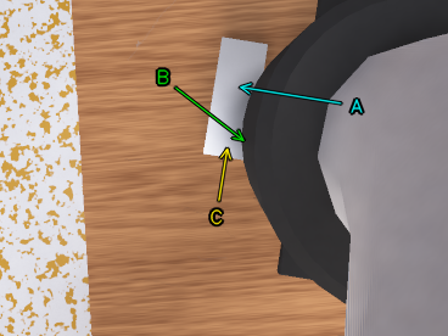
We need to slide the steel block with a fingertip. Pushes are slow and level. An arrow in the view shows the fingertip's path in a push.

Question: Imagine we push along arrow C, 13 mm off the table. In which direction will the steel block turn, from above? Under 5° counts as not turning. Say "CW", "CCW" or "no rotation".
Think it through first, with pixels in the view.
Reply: The push goes from [219, 200] to [227, 148].
In the view, it goes mostly up.
The center of mass is at [234, 99].
The push's line passes through the center of mass.
Pushing up, through the center of mass, slides it with almost no turn.
Answer: no rotation
